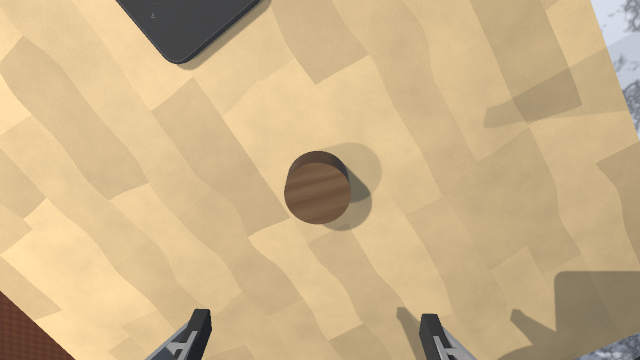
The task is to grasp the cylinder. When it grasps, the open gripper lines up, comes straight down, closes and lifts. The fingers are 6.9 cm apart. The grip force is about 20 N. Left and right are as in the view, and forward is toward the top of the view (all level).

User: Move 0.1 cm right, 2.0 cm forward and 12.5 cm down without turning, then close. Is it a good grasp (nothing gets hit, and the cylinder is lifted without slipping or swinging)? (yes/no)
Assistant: no
